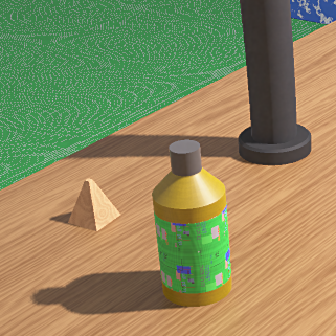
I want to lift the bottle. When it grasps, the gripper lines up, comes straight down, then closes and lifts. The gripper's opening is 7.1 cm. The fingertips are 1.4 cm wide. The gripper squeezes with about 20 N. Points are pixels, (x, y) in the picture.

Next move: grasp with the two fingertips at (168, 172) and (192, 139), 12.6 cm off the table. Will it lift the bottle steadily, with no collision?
No.
